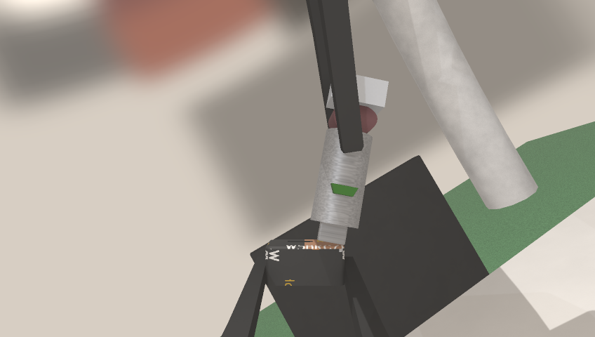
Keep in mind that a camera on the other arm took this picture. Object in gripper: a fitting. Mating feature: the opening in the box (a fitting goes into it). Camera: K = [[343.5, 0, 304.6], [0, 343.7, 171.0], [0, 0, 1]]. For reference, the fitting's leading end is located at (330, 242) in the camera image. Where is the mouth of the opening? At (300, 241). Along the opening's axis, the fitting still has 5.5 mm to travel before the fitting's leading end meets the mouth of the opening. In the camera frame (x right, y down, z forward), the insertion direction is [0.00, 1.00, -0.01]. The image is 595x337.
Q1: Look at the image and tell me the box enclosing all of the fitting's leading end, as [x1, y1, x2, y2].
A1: [317, 240, 344, 245]

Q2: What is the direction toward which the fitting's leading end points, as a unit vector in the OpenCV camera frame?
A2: [-0.18, 0.97, -0.13]

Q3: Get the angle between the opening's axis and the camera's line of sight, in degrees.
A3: 79

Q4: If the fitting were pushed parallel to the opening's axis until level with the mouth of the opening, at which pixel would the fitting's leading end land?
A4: (330, 258)

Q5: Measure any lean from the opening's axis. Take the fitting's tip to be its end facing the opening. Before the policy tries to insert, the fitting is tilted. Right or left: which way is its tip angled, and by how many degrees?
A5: Left, 10 degrees

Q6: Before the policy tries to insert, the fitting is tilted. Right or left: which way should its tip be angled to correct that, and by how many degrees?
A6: Right, 10 degrees

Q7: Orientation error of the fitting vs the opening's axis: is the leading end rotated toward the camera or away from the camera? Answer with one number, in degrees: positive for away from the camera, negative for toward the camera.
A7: -7

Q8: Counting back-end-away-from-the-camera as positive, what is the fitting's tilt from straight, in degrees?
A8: 7 degrees

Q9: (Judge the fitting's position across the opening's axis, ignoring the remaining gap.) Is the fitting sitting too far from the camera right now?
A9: No

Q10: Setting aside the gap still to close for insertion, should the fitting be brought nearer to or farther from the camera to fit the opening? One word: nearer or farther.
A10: farther

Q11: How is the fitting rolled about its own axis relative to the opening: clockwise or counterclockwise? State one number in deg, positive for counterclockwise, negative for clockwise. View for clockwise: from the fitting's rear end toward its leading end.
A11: 4

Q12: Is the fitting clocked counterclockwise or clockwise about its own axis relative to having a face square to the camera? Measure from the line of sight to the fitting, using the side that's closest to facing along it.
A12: Counterclockwise

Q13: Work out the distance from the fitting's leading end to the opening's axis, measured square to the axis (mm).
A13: 33.5
